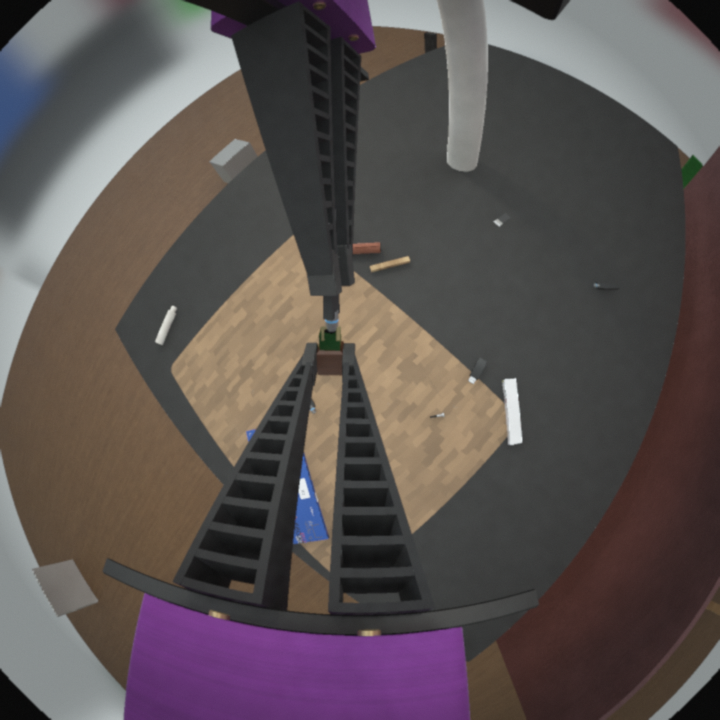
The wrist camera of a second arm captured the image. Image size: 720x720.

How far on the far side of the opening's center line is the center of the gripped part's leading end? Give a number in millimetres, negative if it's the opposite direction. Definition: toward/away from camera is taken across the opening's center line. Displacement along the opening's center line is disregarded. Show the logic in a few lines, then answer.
Leading end at (332, 329), opening at (330, 330)
Gap along the axis ≈ 2.5 mm
Pushed straight in, it lands at (332, 334)
Its miss has a component of 3.6 px closer to the camera
Scale that way ≈ 0.88 px/mm
Offset = 3.6 / 0.88 = 4.1 mm
=> -4.1

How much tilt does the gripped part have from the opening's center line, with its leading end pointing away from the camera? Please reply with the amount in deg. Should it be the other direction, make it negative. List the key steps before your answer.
If it were straight, the gripped part would be seen about 64° from end-on
It's seen about 64° from end-on
Its tail end leans 64 - 64 = 0°
=> 0
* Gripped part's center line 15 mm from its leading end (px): (331, 301)
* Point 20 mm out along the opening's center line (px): (329, 293)
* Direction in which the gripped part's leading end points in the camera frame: [-0.02, 0.85, 0.53]
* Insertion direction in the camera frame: [-0.02, 0.85, 0.53]
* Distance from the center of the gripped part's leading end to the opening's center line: 4.2 mm
